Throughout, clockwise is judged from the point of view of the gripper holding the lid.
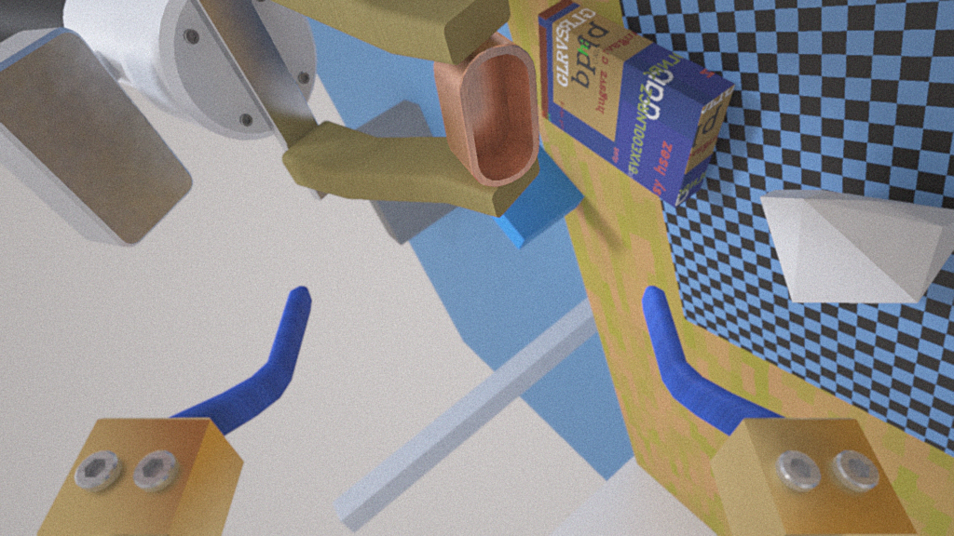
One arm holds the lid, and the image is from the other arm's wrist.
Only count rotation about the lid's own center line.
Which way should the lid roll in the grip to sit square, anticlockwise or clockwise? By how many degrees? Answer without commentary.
6.5 degrees clockwise
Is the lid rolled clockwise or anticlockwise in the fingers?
anticlockwise
